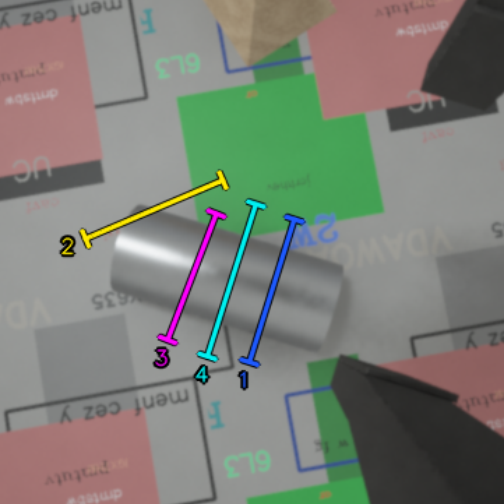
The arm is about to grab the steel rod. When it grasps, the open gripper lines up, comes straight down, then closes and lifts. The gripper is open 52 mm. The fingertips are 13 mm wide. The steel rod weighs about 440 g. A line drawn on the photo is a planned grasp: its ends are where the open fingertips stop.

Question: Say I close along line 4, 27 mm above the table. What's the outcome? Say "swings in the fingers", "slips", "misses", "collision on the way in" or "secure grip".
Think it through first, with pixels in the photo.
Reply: Open fingertips: (207, 356) and (255, 204)
Way in: clear.
The fingers overlap it by 5 mm from their tips.
They meet a corner or a slope.
That's too steep for friction to hold.
Answer: slips
